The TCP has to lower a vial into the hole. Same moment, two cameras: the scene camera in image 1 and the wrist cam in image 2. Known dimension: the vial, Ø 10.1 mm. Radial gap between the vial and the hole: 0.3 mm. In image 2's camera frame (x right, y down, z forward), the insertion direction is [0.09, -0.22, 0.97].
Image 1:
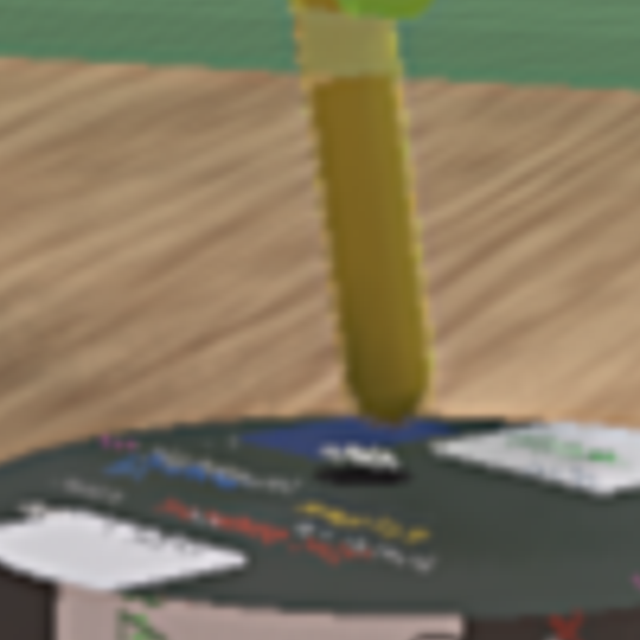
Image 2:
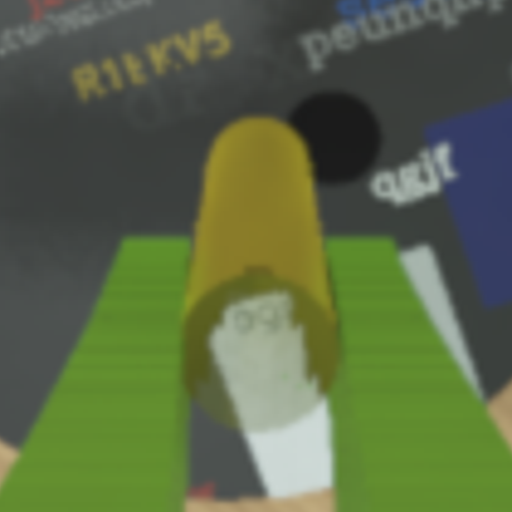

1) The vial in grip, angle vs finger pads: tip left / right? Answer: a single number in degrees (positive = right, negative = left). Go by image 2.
1

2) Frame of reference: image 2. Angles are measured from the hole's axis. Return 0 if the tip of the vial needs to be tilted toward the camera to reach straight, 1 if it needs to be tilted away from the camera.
0

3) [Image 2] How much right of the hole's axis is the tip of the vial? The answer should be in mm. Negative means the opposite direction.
-7.4

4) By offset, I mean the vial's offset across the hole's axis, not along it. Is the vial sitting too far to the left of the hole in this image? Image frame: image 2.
Yes

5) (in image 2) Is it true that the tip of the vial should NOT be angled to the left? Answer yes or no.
yes
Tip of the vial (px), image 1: [394, 428]
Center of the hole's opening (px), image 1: [362, 476]
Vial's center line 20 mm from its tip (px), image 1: [371, 241]
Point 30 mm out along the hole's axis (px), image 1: [369, 197]
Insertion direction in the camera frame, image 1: [0.02, 0.95, 0.31]
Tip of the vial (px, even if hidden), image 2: [258, 158]
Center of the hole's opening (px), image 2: [332, 138]
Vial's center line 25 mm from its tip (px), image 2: [258, 210]
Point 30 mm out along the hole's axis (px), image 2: [322, 238]
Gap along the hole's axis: 6.7 mm
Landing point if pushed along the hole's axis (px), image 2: [263, 138]
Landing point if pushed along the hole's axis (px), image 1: [392, 491]
